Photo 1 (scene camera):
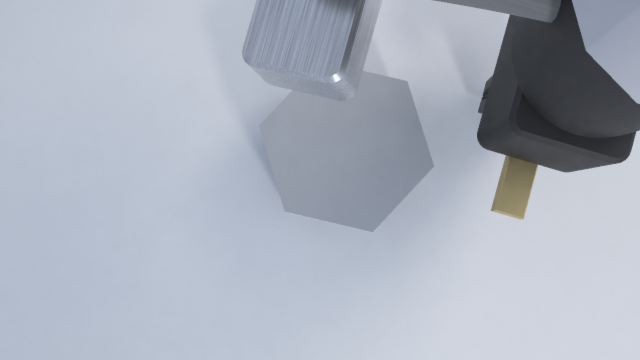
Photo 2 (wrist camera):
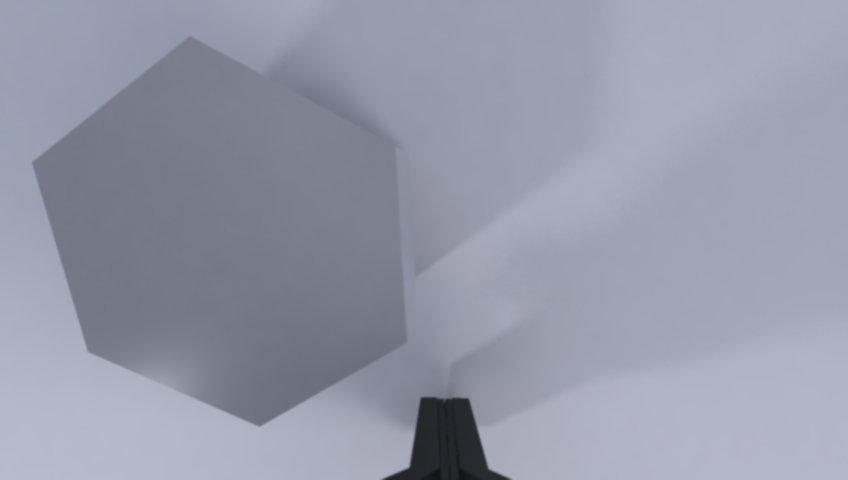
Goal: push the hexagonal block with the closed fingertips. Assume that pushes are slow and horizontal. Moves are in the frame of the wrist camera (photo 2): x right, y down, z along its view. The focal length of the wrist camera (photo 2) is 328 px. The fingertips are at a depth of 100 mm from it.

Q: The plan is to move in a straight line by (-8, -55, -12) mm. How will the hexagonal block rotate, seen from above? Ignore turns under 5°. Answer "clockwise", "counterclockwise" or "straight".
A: counterclockwise
